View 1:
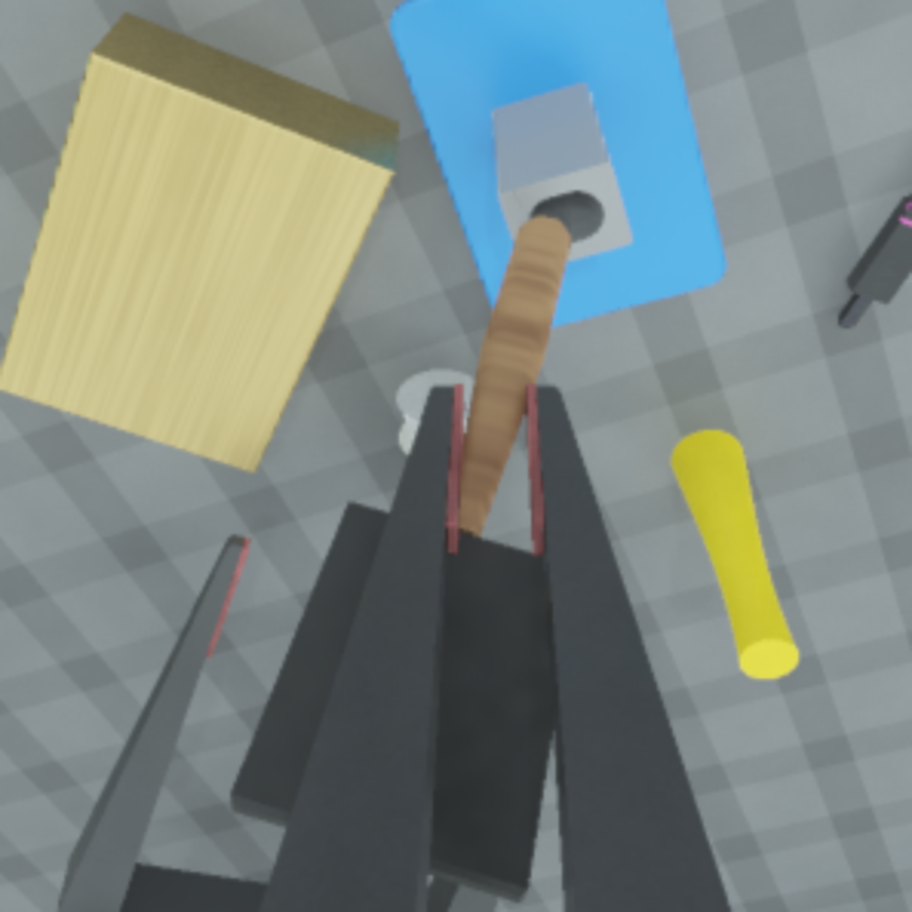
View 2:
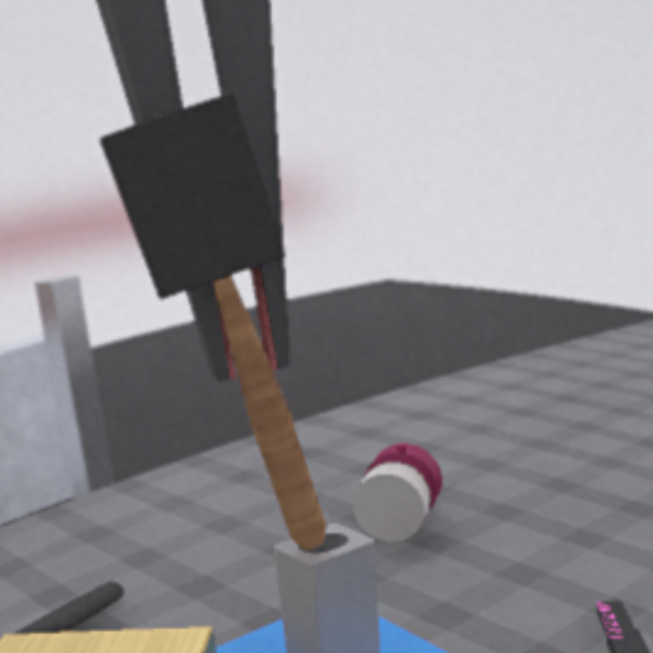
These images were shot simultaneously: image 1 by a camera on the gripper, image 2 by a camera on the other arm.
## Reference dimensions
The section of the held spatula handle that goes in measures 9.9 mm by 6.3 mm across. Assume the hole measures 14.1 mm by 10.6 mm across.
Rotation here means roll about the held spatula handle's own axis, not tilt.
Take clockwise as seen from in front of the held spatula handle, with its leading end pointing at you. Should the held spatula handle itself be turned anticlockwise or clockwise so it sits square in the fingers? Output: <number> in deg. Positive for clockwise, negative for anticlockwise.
+9
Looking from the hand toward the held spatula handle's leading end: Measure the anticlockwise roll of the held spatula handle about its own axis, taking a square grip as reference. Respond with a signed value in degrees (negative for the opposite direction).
-9
